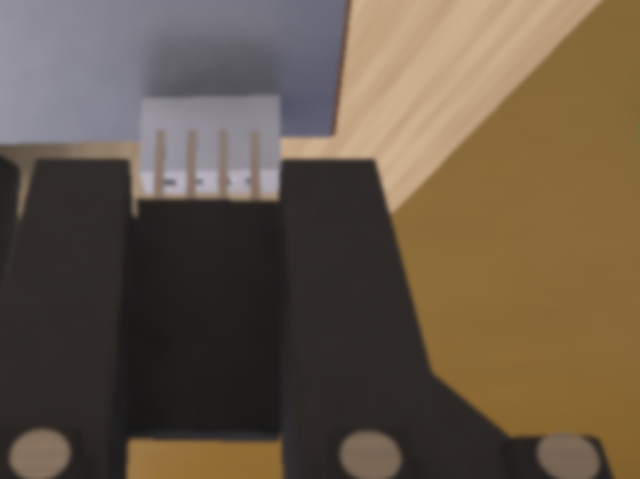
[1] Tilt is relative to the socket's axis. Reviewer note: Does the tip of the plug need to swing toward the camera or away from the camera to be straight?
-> The tip needs to swing 4.2° toward the camera.
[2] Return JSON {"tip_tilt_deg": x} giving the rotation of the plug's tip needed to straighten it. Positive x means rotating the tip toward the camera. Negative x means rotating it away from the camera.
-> {"tip_tilt_deg": 4.2}
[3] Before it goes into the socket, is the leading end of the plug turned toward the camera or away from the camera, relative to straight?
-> away
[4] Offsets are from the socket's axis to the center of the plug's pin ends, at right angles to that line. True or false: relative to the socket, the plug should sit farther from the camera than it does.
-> True
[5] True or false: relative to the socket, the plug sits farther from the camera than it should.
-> False
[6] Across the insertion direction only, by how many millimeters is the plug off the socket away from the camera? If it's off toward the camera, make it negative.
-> -16.9 mm
